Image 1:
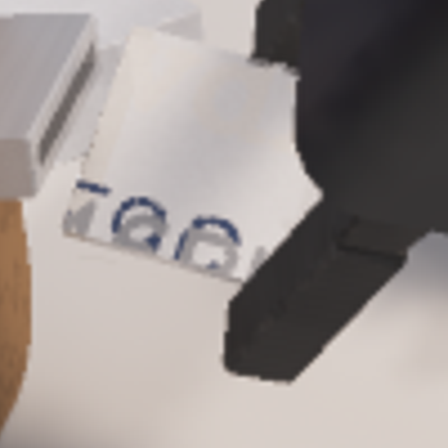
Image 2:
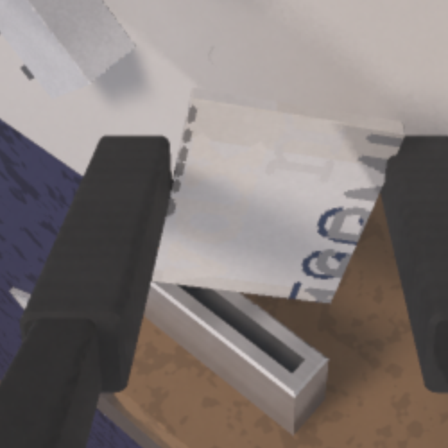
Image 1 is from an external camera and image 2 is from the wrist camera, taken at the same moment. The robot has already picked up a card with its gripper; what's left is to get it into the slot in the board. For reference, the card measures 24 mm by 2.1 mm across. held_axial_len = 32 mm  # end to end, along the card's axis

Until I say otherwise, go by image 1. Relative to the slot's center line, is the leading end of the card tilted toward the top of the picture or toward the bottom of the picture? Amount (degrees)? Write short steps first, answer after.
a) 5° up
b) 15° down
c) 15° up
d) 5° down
Leading end at x=97, y=129
20 mm back along its center line: x=275, y=177
If it were straight, that would be at x=279, y=126
The difference has a component of 50.9 px toward the bottom of the picture
At about 9.54 px/mm, that's 50.9 / 9.54 = 5.3 mm
Its back end leans asin(5.3 / 20) = 15° that way, so its leading end points toward the top of the picture
=> c
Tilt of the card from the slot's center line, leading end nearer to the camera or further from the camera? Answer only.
Nearer
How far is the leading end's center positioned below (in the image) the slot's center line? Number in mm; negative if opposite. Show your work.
Leading end at x=97, y=129, slot at x=67, y=103
Gap along the axis ≈ 3.0 mm
Pushed straight in, it lands at x=70, y=129
Its miss has a component of 25.6 px toward the bottom of the picture
Scale that way ≈ 9.45 px/mm
Offset = 25.6 / 9.45 = 2.7 mm
=> 2.7
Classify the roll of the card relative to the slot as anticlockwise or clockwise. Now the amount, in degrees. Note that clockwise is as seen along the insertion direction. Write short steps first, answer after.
Across its leading end, its midline runs from x=61, y=232 to x=133, y=28
Matched to the slot, that would run from x=61, y=182 to x=132, y=78
So it's rolled about 40° anticlockwise
=> 40° anticlockwise
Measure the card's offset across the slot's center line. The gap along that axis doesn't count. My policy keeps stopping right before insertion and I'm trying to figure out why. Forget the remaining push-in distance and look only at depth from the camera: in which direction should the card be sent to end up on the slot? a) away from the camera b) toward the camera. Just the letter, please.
b
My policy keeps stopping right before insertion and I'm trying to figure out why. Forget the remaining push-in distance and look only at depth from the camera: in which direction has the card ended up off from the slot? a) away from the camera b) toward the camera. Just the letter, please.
a
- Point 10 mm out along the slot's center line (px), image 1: x=157, y=102
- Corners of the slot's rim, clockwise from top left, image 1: x=93, y=40, x=96, y=62, x=40, y=170, x=36, y=147
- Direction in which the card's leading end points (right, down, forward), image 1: [-0.95, -0.23, 0.20]
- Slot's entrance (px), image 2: x=228, y=312
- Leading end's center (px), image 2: x=242, y=286
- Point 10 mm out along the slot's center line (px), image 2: x=224, y=275
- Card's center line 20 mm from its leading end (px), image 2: x=275, y=184
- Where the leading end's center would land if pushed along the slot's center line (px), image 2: x=243, y=297
